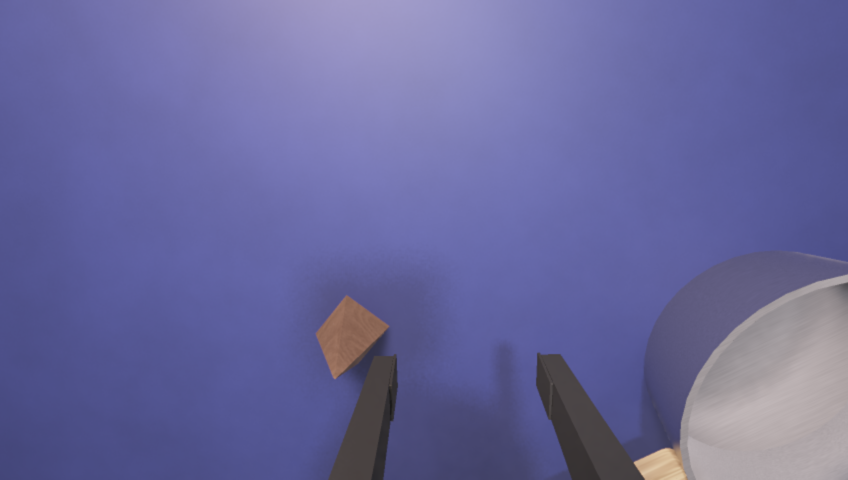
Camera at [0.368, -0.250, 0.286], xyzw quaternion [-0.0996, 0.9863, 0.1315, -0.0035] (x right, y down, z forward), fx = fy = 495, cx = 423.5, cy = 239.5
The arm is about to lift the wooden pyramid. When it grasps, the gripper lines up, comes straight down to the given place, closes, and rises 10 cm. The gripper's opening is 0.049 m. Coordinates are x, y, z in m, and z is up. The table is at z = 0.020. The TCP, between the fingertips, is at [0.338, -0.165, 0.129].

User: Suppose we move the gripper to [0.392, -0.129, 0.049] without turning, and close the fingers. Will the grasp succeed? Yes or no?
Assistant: No

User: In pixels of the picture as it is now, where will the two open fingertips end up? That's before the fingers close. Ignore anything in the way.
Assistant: [296, 332] and [389, 331]

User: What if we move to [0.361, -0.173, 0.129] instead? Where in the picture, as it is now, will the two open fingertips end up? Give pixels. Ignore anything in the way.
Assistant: [336, 338] and [477, 336]

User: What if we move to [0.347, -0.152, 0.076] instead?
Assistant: [382, 332] and [488, 331]

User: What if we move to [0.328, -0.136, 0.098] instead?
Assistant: [414, 398] and [528, 397]

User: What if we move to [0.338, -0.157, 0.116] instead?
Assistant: [395, 371] and [524, 370]
